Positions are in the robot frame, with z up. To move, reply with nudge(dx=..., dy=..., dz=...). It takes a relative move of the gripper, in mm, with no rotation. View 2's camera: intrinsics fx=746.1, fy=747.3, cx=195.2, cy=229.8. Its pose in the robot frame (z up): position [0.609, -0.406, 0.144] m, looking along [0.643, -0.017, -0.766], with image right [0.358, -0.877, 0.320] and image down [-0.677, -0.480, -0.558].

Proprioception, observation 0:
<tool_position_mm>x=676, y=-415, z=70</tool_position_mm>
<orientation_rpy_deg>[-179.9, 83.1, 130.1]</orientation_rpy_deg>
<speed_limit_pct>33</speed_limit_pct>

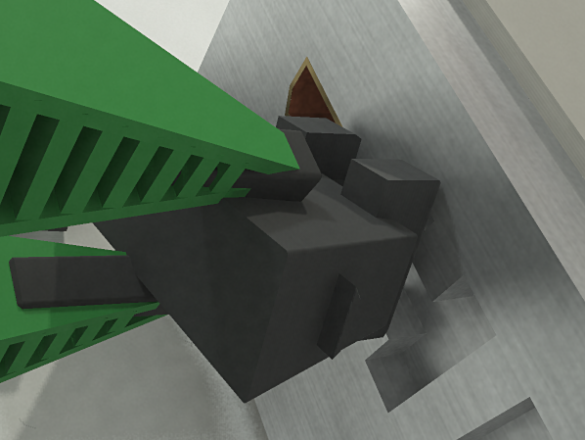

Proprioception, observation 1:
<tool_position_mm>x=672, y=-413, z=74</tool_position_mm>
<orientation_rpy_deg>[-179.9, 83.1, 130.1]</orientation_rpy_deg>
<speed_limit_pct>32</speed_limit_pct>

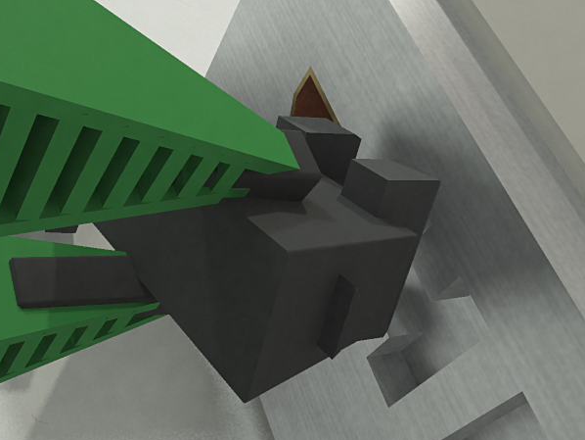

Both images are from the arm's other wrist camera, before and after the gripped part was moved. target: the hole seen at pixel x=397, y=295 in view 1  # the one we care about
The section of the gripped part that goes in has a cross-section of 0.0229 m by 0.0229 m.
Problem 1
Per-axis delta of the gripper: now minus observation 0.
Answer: x=-4, y=2, z=4

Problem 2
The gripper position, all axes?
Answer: x=672, y=-413, z=74

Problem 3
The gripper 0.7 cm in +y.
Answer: nudge(dx=0, dy=7, dz=0)

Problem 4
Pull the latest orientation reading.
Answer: [-179.9, 83.1, 130.1]
